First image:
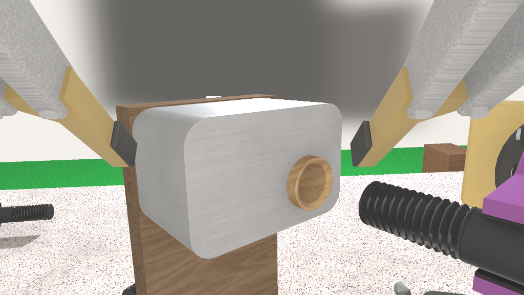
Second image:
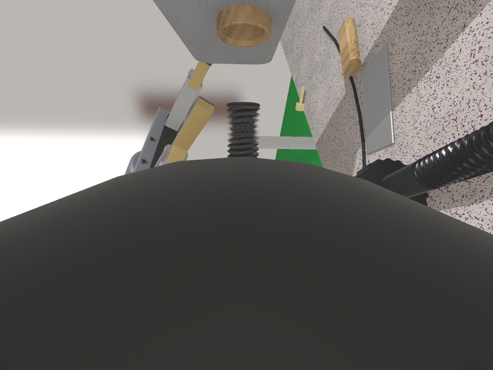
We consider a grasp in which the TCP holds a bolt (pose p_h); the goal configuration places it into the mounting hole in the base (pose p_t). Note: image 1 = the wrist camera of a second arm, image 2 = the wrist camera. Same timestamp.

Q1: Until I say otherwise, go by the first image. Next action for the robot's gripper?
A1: It's lined up and straight, so slide it straight in.
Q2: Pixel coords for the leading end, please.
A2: (371, 202)
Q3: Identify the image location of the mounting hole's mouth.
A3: (315, 184)
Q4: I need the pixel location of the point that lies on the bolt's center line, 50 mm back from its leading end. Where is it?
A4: (505, 245)
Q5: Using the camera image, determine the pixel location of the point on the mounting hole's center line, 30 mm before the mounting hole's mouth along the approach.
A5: (367, 200)
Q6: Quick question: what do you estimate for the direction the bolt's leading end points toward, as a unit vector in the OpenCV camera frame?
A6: [-0.63, -0.17, 0.76]
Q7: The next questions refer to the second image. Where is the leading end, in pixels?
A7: (243, 104)
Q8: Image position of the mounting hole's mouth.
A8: (243, 36)
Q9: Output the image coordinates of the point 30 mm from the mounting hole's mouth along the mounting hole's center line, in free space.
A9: (243, 99)
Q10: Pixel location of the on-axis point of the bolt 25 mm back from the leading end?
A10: (243, 148)
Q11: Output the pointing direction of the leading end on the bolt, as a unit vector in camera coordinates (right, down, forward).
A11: [0.01, -0.96, -0.29]
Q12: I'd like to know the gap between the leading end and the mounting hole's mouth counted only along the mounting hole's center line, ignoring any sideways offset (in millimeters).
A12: 32 mm
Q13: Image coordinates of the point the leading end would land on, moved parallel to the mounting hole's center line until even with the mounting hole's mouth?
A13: (243, 36)
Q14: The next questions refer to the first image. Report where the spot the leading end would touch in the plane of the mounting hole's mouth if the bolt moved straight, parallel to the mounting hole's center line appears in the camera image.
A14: (315, 184)
